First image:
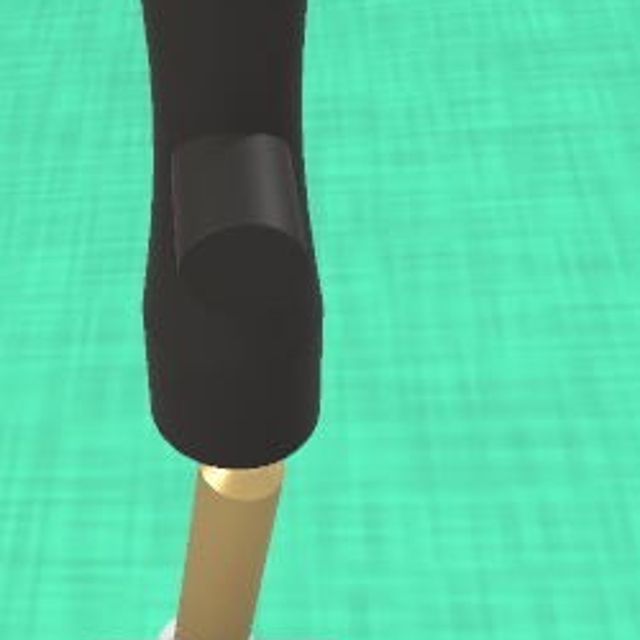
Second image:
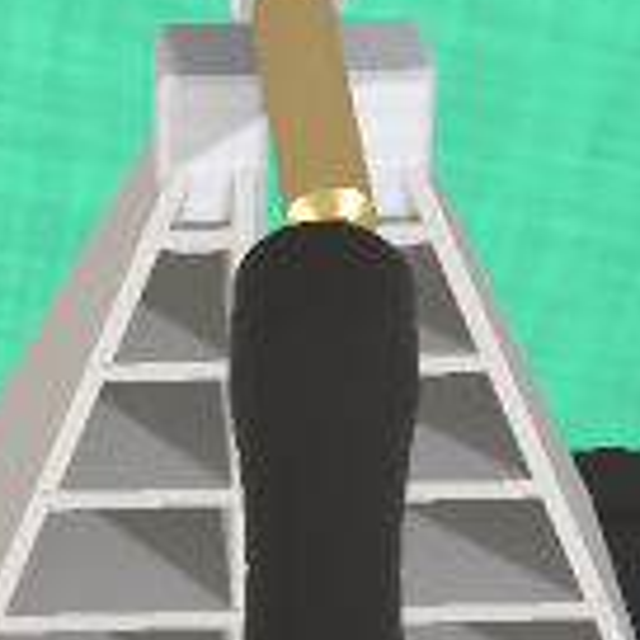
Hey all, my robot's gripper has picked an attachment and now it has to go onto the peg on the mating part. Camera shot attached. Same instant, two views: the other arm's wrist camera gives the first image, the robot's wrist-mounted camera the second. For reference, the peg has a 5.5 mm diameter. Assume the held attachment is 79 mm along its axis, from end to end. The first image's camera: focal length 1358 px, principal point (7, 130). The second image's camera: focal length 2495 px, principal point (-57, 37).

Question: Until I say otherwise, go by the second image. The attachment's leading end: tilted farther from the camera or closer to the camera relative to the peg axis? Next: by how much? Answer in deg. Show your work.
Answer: Leading end at (323, 289)
20 mm back along its center line: (323, 531)
If it were straight, that would be at (367, 543)
The difference has a component of 16.2 px closer to the camera
At about 13.76 px/mm, that's 16.2 / 13.76 = 1.2 mm
Its tail end leans asin(1.2 / 20) = 3° that way, so its leading end points farther from the camera
=> 3° farther

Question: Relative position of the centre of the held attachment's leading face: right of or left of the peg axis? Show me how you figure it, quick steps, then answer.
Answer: Leading end at (323, 289), peg at (333, 236)
Gap along the axis ≈ 4.9 mm
Pushed straight on, it lands at (314, 235)
Its miss has a component of 18.6 px left
Scale that way ≈ 16.96 px/mm
Offset = 18.6 / 16.96 = 1.1 mm
=> Left

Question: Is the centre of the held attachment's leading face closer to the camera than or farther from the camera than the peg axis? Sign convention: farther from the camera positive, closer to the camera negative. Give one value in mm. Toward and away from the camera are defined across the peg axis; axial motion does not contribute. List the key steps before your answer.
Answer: The second image: leading end at (323, 289), peg at (333, 236)
The first image: leading end at (234, 404), peg at (244, 453)
Let g be the gap along the axis, d the offset away from the second image's camera, and s the offset to the right in the second image
s ≈ -1.1 mm
In the second image it looks 2.9 mm out along the axis: 0.64 g + 0.77 d = 2.9
In the first image it looks 2.8 mm out along the axis: 0.61 g - 0.71 d + 0.35 s = 2.8
Solving: g = 4.9 mm, d = -0.3 mm
=> -0.3

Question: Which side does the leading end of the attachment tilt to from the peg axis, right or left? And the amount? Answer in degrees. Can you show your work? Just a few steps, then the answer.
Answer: Leading end at (323, 289)
20 mm back along its center line: (323, 531)
If it were straight, that would be at (367, 543)
The difference has a component of 41.8 px left
At about 19.67 px/mm, that's 41.8 / 19.67 = 2.1 mm
Its tail end leans asin(2.1 / 20) = 6° that way, so its leading end points right
=> 6° right
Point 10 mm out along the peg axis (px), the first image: (262, 352)
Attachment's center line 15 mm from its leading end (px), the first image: (229, 227)
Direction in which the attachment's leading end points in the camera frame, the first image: [0.12, 0.78, 0.61]
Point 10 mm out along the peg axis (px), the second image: (354, 349)
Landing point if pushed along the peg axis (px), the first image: (226, 452)

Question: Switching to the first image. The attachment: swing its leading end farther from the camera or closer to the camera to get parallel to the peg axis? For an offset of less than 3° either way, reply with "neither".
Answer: neither

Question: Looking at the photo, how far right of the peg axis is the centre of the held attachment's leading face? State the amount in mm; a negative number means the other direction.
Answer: -1.1

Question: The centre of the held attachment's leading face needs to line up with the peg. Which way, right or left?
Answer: Right
